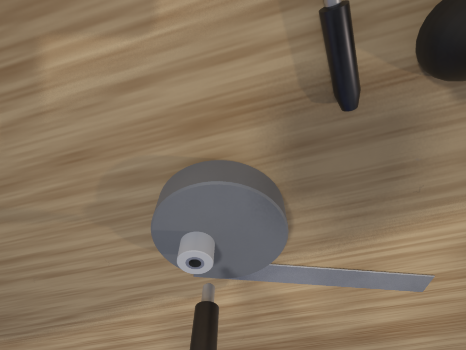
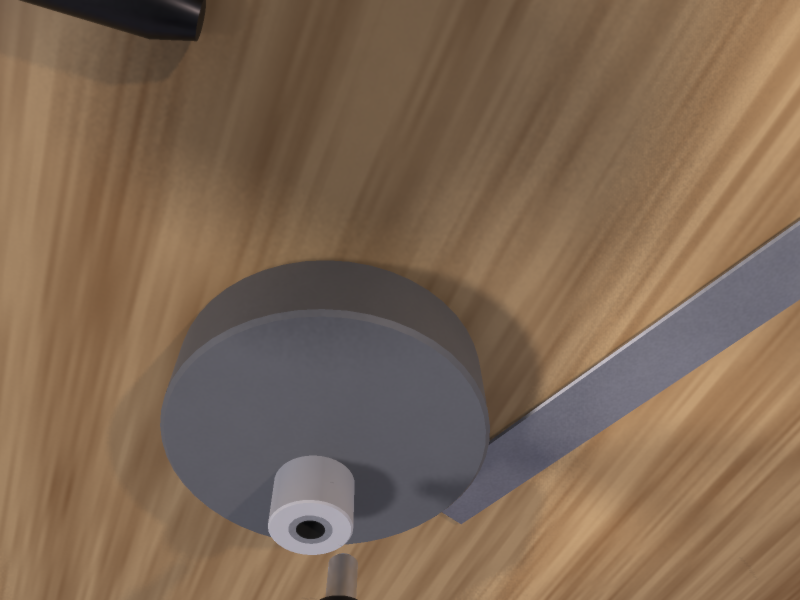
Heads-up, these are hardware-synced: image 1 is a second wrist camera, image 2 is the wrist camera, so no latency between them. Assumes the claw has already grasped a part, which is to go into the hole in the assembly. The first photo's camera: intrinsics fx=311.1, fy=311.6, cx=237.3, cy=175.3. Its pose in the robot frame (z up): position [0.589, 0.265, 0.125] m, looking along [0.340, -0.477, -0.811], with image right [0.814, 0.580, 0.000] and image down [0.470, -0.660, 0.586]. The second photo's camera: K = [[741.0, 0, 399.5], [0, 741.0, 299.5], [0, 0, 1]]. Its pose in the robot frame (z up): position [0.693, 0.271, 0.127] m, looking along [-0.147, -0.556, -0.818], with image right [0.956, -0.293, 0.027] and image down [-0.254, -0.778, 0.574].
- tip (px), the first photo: [209, 285]
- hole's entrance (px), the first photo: [194, 263]
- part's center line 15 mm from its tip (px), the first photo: [206, 317]
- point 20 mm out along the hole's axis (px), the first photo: [189, 302]
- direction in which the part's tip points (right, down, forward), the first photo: [0.00, -0.56, 0.83]
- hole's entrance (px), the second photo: [310, 529]
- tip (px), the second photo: [343, 559]
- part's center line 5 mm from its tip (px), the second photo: [341, 582]
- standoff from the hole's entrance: 9.7 mm
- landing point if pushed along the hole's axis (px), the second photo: [345, 517]
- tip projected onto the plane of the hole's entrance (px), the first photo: [210, 268]
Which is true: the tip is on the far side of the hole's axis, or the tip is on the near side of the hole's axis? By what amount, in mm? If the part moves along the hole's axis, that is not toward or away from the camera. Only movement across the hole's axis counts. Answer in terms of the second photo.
4.1 mm to the near side
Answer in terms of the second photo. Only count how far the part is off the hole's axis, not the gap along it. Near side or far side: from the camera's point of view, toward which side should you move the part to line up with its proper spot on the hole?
Far side
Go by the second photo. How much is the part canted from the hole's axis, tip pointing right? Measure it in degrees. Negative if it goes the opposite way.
+2
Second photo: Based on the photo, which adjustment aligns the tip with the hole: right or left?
left
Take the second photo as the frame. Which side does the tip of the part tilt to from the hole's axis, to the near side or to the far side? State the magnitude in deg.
1° to the far side
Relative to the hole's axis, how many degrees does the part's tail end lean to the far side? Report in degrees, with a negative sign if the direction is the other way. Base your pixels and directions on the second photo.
-1
